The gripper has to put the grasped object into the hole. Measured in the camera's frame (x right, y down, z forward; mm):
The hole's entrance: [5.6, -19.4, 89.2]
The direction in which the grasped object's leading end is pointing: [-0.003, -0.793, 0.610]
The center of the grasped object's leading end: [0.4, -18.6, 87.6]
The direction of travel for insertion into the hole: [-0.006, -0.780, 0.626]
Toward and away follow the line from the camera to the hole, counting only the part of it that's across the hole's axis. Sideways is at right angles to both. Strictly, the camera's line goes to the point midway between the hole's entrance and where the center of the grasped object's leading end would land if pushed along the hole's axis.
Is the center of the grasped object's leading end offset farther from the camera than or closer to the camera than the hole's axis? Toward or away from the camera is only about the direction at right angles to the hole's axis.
closer

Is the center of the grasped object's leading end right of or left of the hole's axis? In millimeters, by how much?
5.2 mm left

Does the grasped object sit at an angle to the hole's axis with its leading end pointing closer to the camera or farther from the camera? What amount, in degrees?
1° closer
